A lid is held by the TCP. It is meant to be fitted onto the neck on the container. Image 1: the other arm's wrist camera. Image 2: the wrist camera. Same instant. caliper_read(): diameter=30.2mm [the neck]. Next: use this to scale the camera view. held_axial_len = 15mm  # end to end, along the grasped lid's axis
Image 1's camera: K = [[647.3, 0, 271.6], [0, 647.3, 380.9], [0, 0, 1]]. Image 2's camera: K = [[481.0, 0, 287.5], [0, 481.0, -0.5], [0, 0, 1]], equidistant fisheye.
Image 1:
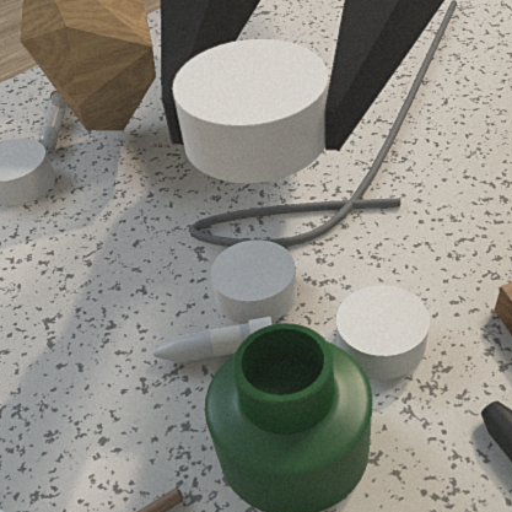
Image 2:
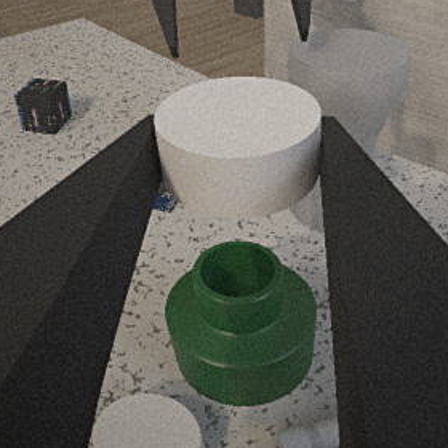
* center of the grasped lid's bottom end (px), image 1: [256, 138]
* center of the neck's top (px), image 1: [282, 360]
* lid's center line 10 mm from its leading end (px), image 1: [252, 99]
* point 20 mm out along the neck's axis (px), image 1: [276, 316]
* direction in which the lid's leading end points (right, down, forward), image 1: [0.07, 0.58, 0.81]
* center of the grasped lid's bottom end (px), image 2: [240, 169]
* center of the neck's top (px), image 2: [237, 269]
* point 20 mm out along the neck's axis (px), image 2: [234, 227]
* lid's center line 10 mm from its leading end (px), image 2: [238, 131]
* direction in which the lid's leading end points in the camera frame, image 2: [0.01, 0.96, 0.27]
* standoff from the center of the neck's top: 59 mm
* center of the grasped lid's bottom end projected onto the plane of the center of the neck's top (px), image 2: [249, 323]
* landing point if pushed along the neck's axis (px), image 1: [276, 302]
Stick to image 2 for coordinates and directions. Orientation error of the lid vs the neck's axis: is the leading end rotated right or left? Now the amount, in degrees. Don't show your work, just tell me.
right, 1.0°
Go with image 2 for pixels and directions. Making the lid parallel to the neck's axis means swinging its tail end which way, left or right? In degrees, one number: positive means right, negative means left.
+1.0
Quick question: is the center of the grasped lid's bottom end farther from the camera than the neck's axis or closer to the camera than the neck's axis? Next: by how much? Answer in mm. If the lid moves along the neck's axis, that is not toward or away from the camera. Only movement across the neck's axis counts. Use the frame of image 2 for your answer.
closer, 23 mm
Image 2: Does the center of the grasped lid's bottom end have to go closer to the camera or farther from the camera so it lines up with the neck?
farther
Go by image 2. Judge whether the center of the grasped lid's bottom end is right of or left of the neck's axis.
right
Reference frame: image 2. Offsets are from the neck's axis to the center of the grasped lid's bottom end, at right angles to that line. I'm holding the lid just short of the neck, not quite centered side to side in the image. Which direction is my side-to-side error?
Rightward.
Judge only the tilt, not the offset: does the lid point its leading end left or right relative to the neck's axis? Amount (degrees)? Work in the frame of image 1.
left, 1.0°
